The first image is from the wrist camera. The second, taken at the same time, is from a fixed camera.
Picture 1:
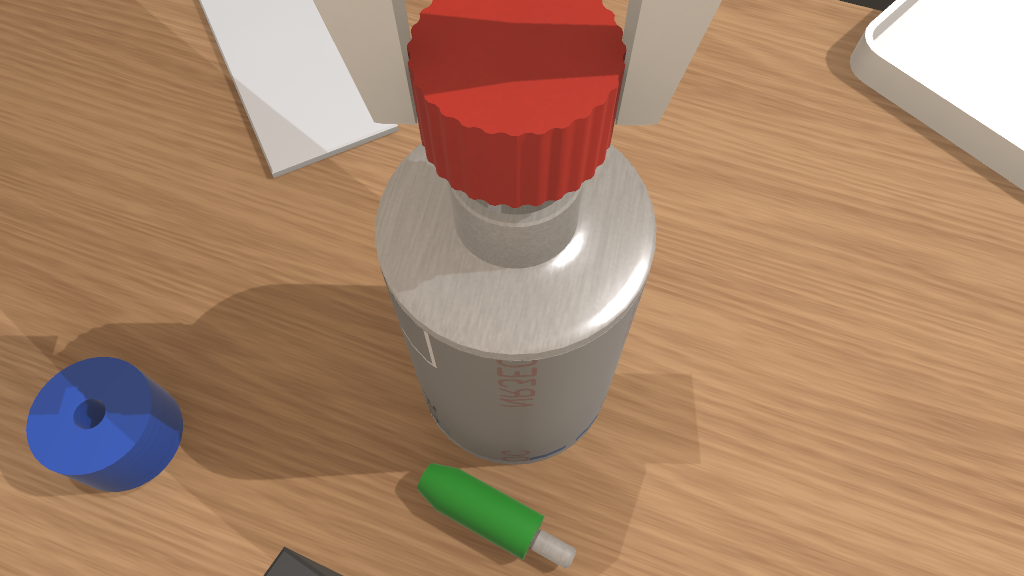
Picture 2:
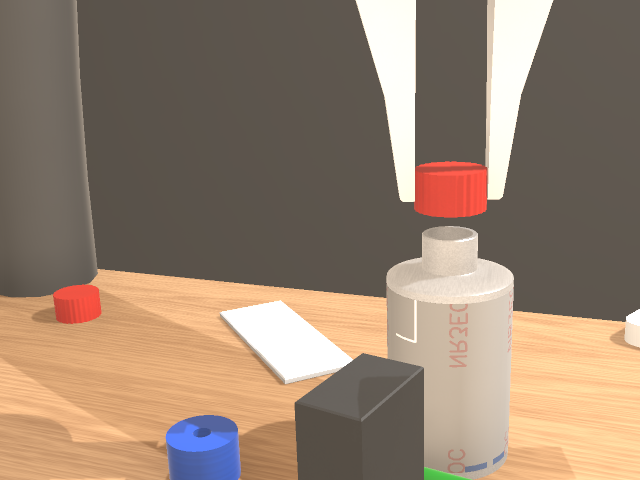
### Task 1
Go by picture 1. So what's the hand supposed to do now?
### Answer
It's lined up and straight, so slide it straight on.
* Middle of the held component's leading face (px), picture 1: (516, 126)
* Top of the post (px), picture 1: (515, 166)
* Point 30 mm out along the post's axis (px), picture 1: (516, 32)
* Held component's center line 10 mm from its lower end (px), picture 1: (516, 82)
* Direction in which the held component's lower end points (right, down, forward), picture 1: [0.00, 0.44, 0.90]
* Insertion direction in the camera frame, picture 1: [0.00, 0.44, 0.90]
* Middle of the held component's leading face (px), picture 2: (450, 208)
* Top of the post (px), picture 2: (449, 233)
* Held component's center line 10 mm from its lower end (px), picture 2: (450, 184)
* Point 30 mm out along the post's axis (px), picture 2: (450, 162)
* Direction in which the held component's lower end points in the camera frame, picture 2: [0.03, 0.96, 0.28]
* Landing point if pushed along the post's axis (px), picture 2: (449, 233)
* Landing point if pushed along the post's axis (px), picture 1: (515, 166)
